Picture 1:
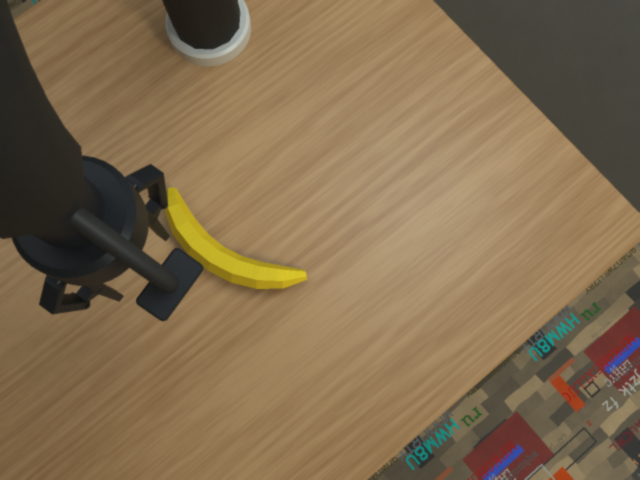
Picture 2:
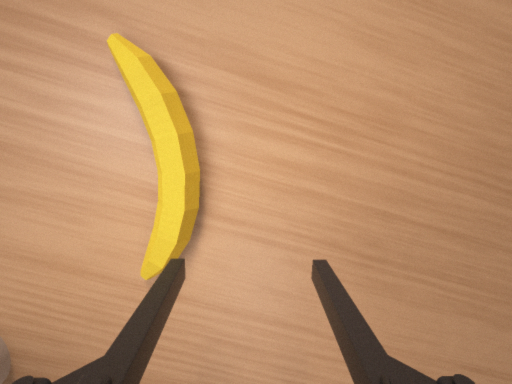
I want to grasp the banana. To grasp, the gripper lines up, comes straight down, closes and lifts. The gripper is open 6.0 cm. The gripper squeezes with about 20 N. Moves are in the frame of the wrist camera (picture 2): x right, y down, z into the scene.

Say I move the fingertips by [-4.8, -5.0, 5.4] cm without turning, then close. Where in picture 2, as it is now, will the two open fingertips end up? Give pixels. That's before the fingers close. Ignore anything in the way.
[137, 171] and [225, 172]

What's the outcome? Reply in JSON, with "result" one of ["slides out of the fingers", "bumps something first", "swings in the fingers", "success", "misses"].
{"result": "success"}

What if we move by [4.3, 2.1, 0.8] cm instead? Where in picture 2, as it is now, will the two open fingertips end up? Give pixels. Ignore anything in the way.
[274, 305] and [392, 305]

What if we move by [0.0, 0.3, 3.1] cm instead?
[199, 258] and [300, 259]

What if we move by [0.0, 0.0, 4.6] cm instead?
[204, 247] and [296, 248]

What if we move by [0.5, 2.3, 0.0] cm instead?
[195, 316] and [322, 316]

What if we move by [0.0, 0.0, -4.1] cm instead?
[148, 307] and [340, 308]

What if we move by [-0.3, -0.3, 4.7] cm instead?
[200, 242] and [291, 243]

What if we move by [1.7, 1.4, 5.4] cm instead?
[232, 265] and [319, 265]
